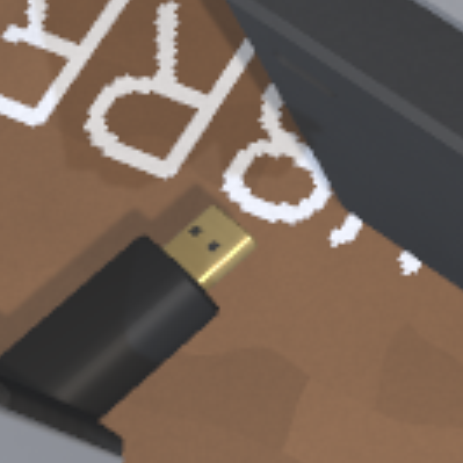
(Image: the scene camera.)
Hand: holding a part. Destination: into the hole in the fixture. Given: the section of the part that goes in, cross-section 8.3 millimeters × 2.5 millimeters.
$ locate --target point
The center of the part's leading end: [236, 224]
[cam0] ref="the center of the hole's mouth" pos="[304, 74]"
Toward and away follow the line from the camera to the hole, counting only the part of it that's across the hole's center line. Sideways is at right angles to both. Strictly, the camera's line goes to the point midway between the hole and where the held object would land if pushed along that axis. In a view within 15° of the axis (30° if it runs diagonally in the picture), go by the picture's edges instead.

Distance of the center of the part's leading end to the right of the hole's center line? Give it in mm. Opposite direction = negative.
5.3
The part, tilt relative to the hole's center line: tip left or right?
right
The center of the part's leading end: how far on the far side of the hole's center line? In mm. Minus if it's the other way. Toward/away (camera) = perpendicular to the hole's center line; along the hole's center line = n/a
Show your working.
Tip at [236, 224], hole at [304, 74]
Gap along the axis ≈ 15.9 mm
Pushed straight in, it lands at [343, 110]
Its miss has a component of 0.8 px to the far side
Scale that way ≈ 2.23 px/mm
Offset = 0.8 / 2.23 = 0.4 mm
Final answer: 0.4
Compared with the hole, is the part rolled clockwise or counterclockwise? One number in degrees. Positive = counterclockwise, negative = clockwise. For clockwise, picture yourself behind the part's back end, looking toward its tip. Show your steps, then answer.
Across its tip, its midline runs from [230, 216] to [242, 231]
Matched to the hole, that would run from [232, 218] to [240, 229]
So it's rolled about 19° counterclockwise
Final answer: 19
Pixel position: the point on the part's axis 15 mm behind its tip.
[119, 327]
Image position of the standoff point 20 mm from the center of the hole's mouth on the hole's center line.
[166, 218]
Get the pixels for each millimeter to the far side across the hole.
2.2
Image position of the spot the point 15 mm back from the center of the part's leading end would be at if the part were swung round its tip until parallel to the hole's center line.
[130, 337]
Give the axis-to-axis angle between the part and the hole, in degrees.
7
